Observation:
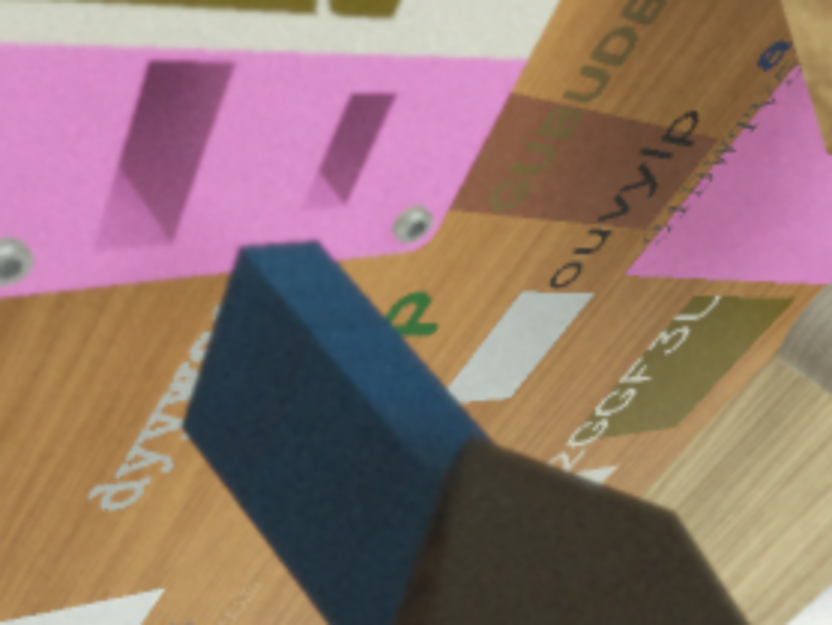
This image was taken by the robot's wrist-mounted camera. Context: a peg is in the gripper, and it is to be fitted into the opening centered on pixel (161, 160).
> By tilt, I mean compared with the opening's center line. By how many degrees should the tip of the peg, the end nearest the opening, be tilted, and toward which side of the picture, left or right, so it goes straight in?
4° to the right
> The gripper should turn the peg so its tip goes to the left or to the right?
So the tip goes to the right.
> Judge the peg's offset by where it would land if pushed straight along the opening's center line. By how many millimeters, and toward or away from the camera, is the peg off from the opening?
7 mm away from the camera.
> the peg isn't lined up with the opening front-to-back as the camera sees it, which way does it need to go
forward, toward the camera
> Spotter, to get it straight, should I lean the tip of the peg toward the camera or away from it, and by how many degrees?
Toward the camera, 5°
